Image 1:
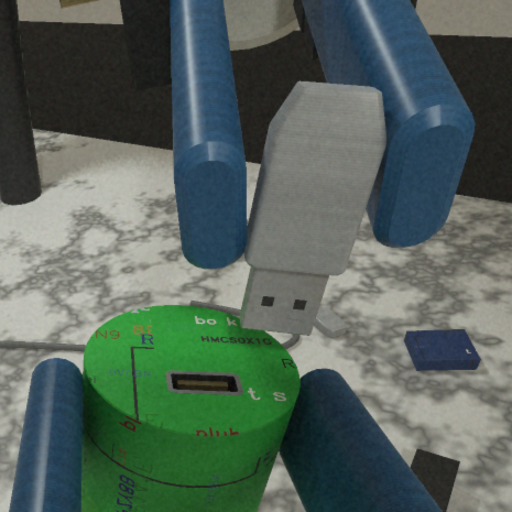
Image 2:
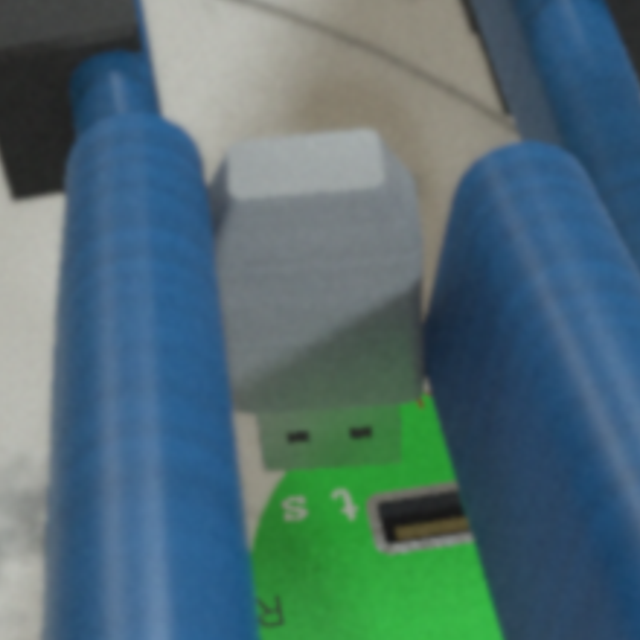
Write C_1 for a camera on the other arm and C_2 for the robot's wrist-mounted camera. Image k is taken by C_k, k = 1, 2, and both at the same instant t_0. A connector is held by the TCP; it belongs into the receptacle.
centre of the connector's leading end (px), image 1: [274, 326]
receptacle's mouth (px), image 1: [204, 382]
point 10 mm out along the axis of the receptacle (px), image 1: [213, 339]
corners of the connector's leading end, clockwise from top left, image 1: [238, 316], [306, 324], [310, 336], [240, 328]
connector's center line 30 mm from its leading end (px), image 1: [322, 147]
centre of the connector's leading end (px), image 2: [330, 447]
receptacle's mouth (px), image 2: [446, 513]
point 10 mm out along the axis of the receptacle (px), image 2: [446, 450]
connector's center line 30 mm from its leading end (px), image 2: [310, 234]
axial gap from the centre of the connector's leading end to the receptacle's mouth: 13.3 mm
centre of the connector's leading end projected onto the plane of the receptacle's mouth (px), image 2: [338, 531]
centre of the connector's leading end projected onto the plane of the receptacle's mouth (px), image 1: [257, 384]

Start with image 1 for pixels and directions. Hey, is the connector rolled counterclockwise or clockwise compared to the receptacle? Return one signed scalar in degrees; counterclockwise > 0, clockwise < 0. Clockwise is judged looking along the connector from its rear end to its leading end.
-7

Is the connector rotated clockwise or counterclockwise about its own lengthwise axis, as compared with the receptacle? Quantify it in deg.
clockwise, 7°

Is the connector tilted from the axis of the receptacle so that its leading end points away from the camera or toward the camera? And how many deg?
toward, 5°

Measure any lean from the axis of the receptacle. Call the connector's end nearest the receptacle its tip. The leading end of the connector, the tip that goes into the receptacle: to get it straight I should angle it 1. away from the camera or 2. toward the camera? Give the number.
1
